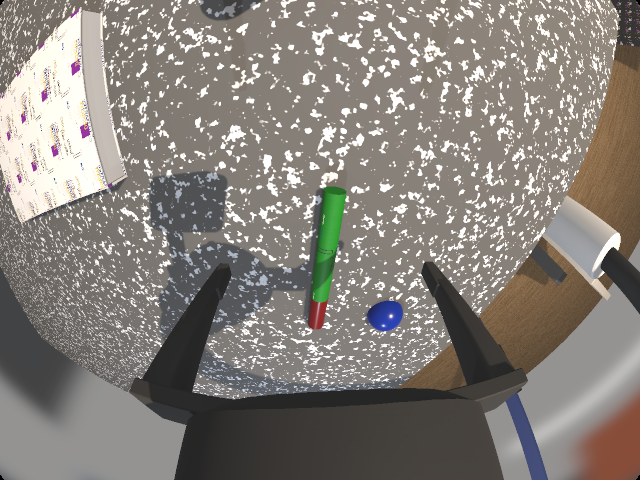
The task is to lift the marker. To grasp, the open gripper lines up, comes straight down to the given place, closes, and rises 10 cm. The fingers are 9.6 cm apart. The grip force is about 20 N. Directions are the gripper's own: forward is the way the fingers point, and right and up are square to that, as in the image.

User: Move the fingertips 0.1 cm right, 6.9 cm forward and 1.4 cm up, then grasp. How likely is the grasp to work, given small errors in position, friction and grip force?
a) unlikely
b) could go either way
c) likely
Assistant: c
